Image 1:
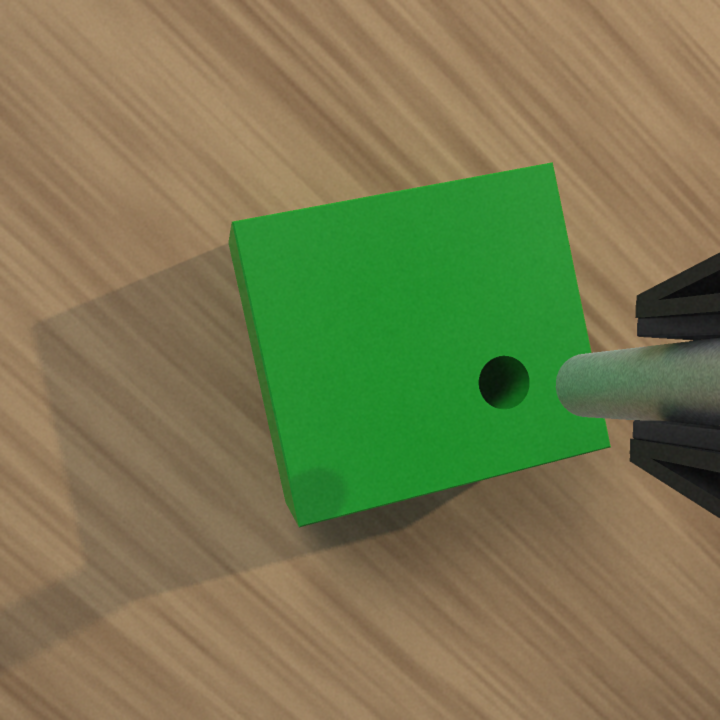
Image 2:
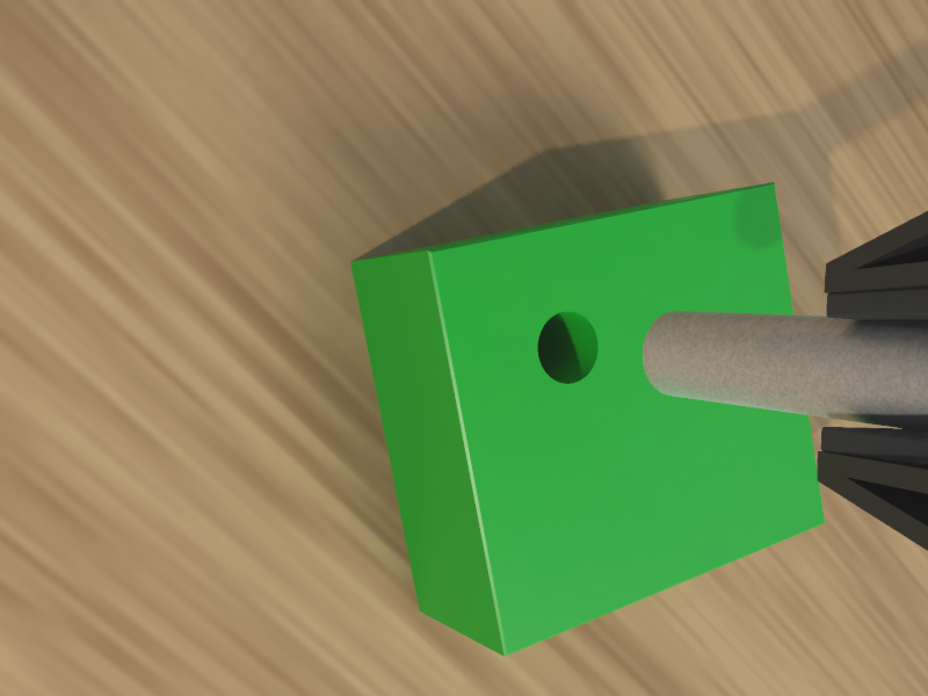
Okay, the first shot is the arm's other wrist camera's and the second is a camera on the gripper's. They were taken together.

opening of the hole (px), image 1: (504, 382)
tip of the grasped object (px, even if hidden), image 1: (583, 385)
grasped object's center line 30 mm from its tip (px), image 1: (676, 382)
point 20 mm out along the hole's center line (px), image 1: (544, 385)
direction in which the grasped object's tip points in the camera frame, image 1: [-0.14, 0.04, 0.99]
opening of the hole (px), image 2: (568, 347)
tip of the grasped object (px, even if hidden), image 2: (670, 352)
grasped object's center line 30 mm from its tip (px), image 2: (869, 370)
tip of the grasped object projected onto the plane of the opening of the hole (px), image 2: (548, 349)
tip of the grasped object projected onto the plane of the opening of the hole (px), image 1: (520, 381)
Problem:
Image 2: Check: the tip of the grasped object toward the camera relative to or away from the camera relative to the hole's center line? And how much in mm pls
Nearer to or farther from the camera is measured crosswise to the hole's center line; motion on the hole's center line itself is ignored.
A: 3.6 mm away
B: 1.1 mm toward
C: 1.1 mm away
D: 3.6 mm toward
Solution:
D
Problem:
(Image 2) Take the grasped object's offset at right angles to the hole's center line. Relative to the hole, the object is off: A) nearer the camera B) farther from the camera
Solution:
A
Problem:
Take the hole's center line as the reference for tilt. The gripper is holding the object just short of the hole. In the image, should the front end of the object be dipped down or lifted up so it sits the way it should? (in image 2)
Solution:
down
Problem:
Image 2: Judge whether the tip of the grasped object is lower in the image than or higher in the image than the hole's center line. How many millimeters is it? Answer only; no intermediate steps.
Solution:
lower, 0.3 mm
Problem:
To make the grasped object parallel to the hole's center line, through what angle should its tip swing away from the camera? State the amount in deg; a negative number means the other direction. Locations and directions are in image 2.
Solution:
+2
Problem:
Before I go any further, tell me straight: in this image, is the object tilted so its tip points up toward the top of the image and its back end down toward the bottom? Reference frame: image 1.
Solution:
No
